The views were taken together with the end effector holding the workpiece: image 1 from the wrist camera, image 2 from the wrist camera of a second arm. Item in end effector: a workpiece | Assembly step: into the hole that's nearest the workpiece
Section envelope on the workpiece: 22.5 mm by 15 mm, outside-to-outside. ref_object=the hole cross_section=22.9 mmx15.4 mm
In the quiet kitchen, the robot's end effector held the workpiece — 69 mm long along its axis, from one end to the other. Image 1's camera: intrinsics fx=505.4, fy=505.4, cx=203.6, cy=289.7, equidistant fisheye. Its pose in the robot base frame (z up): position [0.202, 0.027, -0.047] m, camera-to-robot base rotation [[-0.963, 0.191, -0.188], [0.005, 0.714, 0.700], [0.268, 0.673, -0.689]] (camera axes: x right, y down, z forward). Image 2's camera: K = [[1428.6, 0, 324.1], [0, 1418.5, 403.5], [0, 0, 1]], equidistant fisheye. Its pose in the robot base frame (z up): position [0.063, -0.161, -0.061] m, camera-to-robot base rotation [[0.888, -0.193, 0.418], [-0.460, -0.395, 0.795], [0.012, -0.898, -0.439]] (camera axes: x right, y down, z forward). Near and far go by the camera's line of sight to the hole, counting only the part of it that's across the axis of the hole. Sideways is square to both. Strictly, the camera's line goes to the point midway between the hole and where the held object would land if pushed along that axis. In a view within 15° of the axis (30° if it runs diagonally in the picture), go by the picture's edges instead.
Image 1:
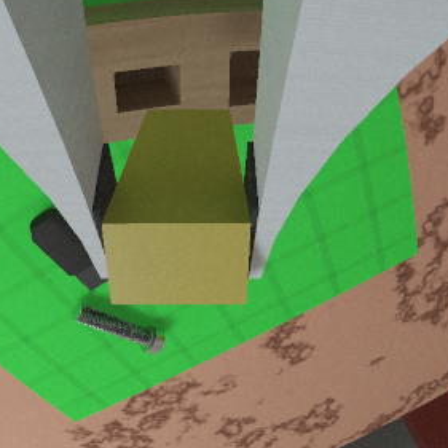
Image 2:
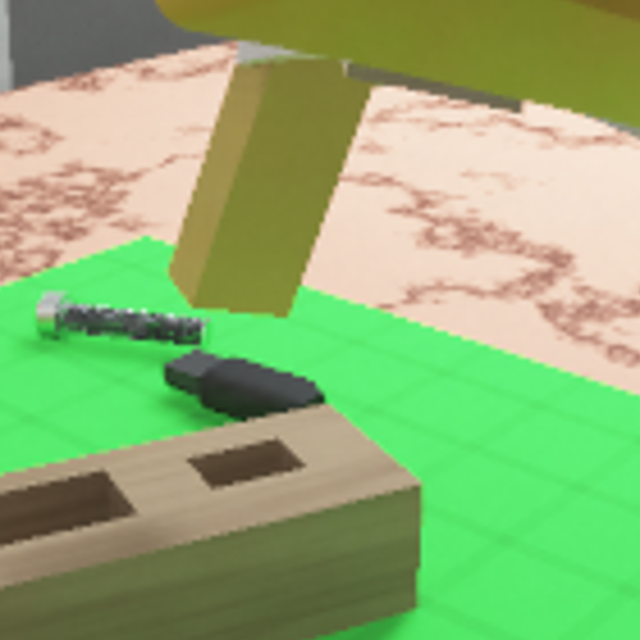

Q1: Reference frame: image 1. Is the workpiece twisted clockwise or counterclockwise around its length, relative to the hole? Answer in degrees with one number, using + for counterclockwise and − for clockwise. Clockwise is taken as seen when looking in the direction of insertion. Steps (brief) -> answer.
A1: Across its tip, its midline runs from [148, 135] to [229, 134]
Matched to the hole, that would run from [148, 136] to [229, 133]
So it's rolled about 2° clockwise
Answer: -2

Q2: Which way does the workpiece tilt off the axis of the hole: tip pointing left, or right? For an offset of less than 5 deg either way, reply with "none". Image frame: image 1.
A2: right

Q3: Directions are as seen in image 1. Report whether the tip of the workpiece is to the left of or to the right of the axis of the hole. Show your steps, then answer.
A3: Tip at [188, 134], hole at [148, 88]
Gap along the axis ≈ 41.1 mm
Pushed straight in, it lands at [159, 85]
Its miss has a component of 12.0 px right
Scale that way ≈ 2.89 px/mm
Offset = 12.0 / 2.89 = 4.2 mm
Answer: right

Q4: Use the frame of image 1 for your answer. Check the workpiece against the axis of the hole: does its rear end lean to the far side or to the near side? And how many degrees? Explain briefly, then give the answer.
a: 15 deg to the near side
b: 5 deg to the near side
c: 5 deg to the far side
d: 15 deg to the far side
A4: Tip at [188, 134]
50 mm back along its center line: [181, 211]
If it were straight, that would be at [249, 242]
The difference has a component of 50.3 px to the near side
At about 3.87 px/mm, that's 50.3 / 3.87 = 13.0 mm
Its rear end leans asin(13.0 / 50) = 15° that way, so its tip points to the far side
Answer: a

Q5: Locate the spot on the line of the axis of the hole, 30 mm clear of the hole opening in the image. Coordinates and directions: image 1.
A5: [166, 123]

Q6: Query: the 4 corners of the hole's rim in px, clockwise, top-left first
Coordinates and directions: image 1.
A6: [113, 72], [179, 64], [181, 104], [117, 113]

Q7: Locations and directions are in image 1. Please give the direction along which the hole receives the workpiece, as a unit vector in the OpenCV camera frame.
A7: [-0.27, -0.67, 0.69]

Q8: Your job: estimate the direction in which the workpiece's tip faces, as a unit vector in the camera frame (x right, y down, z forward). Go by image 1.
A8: [0.00, -0.57, 0.82]

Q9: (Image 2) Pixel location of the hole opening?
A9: [246, 463]

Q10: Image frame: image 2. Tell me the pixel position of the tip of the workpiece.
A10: [227, 295]

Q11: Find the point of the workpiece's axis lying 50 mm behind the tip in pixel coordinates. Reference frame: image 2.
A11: [304, 74]

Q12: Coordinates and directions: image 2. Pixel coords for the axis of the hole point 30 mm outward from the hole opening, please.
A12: [244, 339]

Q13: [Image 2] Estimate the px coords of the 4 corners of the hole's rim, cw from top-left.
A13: [185, 458], [277, 438], [308, 467], [212, 489]

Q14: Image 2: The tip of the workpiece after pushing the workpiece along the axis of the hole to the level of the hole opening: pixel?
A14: [230, 468]

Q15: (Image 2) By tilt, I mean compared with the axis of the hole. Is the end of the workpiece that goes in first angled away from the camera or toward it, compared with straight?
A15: away

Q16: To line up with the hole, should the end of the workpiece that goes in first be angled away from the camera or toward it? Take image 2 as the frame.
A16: toward

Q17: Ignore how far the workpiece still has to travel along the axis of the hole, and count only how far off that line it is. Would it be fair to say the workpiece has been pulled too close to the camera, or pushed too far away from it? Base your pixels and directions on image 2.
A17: pulled

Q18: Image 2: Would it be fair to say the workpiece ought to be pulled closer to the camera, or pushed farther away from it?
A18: pushed
